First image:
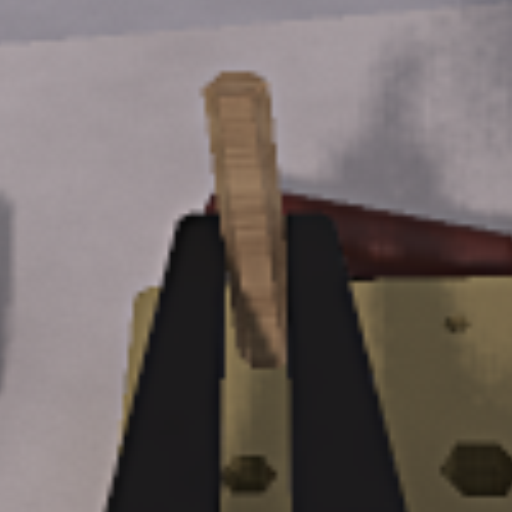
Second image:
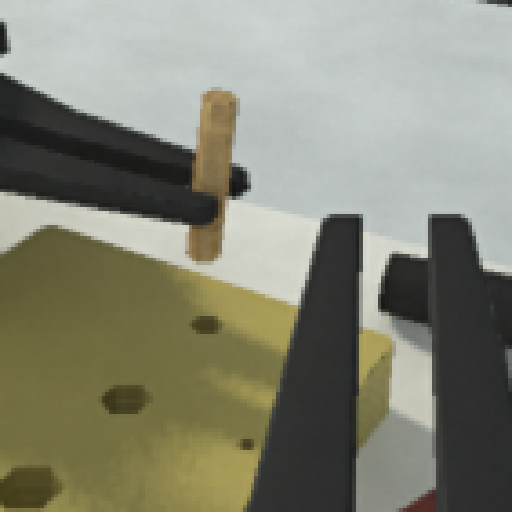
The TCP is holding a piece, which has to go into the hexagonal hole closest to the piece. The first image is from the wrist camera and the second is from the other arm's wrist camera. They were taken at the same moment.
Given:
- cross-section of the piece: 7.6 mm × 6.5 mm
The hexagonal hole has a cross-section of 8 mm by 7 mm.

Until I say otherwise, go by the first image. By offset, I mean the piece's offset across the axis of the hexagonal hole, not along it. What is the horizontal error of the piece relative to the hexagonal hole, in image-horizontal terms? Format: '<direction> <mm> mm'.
right 3 mm
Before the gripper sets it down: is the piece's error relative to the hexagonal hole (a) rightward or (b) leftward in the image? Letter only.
a
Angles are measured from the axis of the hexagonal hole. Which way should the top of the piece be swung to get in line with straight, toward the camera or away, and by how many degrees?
Toward the camera, 5°
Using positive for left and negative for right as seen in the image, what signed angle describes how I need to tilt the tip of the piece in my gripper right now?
3°
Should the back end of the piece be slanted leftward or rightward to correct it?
It should be slanted rightward.
